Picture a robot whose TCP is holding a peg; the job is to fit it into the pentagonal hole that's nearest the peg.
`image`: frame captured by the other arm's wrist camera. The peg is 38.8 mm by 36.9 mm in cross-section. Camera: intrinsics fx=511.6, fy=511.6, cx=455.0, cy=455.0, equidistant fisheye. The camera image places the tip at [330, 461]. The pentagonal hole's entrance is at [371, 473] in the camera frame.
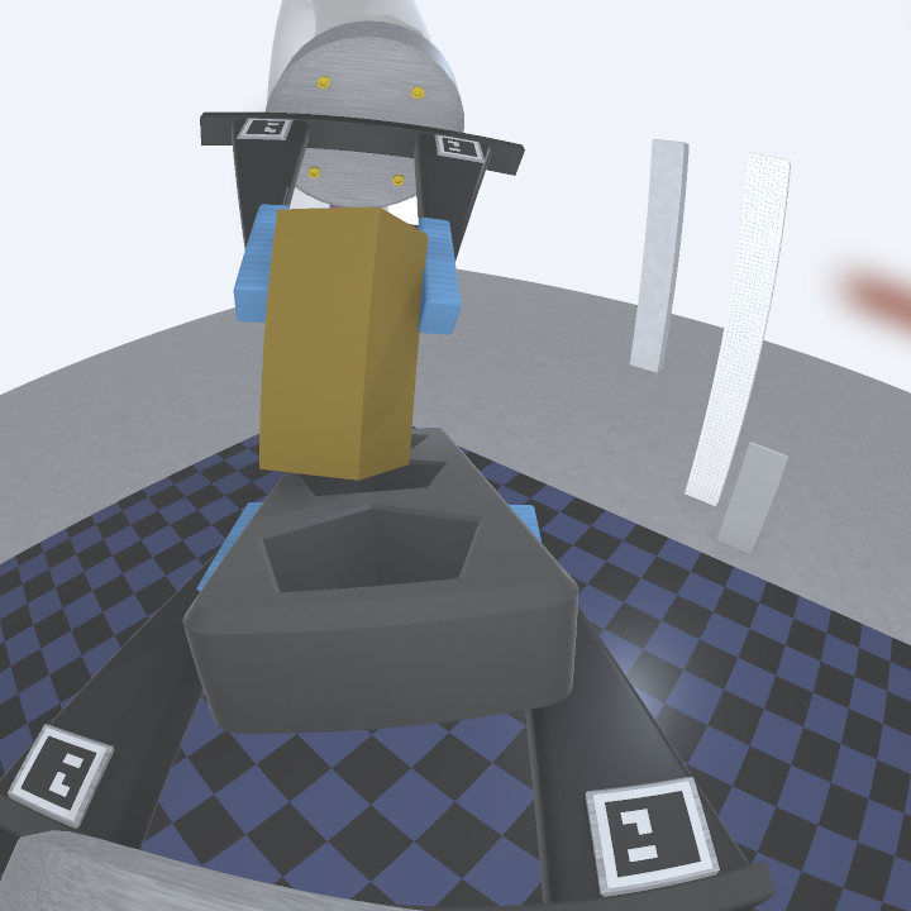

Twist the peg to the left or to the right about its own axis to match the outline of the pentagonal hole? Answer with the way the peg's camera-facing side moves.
Right
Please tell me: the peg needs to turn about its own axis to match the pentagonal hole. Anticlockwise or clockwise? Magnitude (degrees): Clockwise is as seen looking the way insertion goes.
13° anticlockwise
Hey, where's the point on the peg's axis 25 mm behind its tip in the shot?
[335, 361]
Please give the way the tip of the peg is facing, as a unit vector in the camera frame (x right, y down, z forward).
[-0.09, 0.98, 0.18]
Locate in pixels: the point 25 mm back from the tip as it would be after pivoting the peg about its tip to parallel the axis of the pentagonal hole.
[321, 361]
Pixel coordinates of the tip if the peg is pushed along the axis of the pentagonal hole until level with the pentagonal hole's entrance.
[331, 477]
